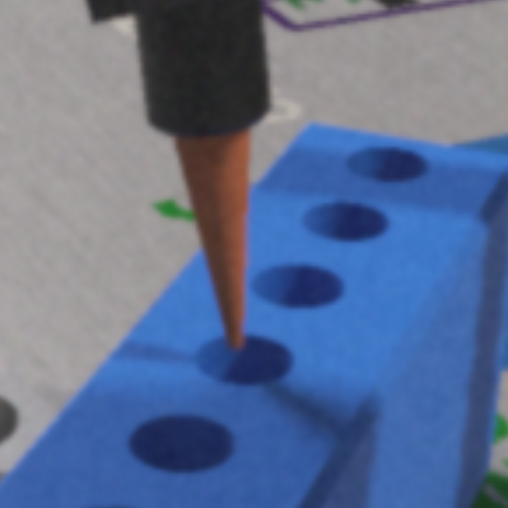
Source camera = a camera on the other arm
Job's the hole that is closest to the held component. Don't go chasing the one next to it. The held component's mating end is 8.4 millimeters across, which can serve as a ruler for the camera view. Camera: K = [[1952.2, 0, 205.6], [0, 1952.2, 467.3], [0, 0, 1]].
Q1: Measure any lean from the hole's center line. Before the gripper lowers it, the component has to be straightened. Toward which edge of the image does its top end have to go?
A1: Right
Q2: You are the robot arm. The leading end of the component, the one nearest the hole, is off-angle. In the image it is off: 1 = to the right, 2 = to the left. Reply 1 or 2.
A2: 1
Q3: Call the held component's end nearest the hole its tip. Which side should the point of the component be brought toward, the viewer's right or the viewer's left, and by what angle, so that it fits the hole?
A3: The viewer's left, 8°
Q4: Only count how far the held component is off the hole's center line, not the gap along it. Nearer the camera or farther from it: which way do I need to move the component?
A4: Farther from it.
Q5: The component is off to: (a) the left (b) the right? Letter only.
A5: a
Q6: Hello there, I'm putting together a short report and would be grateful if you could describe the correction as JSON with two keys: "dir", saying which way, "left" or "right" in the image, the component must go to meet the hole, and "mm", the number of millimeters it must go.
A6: {"dir": "right", "mm": 1}
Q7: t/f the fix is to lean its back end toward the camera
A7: true
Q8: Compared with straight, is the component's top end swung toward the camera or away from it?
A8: The top end is swung away from the camera.
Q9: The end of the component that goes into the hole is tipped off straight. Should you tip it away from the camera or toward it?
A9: away
